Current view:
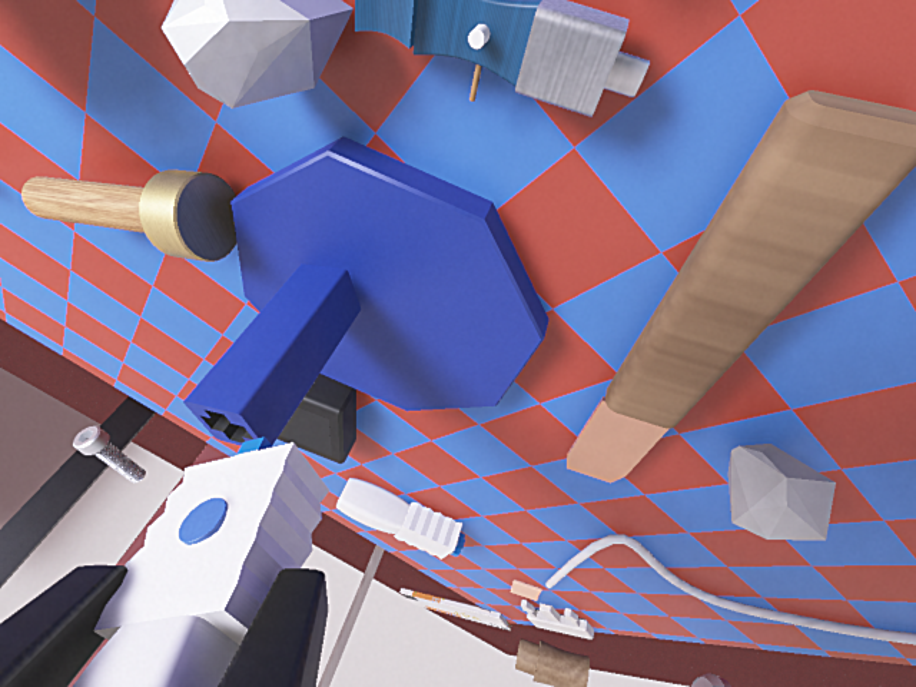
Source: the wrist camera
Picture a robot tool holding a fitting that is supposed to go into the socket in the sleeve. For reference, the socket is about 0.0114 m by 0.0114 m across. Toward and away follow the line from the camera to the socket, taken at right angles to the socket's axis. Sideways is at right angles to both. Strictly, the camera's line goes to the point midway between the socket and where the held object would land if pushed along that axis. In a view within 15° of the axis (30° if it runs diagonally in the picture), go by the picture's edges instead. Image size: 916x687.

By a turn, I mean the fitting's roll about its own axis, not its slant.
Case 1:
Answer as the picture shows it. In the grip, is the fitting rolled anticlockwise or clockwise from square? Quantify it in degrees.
anticlockwise, 18°
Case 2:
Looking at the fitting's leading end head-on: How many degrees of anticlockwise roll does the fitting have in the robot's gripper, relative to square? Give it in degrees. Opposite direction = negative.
-18
